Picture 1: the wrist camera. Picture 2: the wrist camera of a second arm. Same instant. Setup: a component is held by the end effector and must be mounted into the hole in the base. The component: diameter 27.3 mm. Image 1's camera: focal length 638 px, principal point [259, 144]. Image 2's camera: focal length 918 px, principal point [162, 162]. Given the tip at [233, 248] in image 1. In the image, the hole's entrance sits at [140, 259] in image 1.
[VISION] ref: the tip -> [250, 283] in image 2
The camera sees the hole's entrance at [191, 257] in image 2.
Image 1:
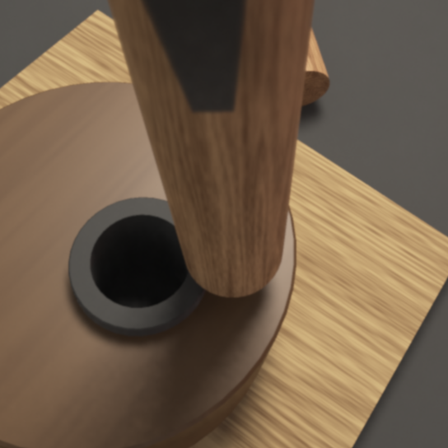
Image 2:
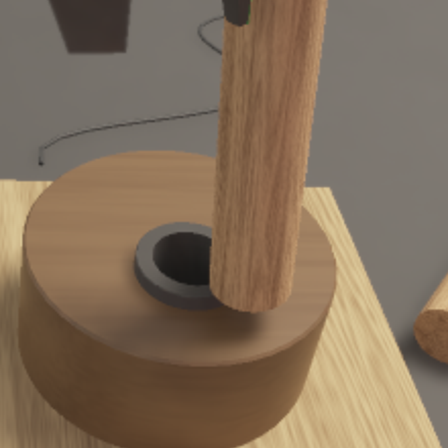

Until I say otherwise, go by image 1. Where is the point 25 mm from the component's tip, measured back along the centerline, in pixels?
[230, 213]
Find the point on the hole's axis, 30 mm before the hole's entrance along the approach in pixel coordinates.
[135, 213]
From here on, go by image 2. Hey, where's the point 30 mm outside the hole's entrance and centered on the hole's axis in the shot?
[204, 191]
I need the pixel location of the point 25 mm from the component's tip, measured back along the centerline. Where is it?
[255, 224]
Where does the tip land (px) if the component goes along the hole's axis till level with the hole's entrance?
[246, 298]
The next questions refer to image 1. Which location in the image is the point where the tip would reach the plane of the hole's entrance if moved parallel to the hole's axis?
[231, 257]
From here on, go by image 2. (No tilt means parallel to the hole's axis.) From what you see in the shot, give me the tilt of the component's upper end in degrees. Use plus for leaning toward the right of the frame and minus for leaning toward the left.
-6.8°
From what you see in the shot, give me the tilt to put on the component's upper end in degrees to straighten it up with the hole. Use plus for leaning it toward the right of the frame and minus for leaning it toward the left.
6.8°
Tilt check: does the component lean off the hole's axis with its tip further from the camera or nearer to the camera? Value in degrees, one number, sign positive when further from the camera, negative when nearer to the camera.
-0.9
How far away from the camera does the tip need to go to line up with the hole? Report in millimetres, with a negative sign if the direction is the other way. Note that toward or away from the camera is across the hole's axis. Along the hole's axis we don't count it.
+14
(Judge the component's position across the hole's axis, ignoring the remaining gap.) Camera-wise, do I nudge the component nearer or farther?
farther
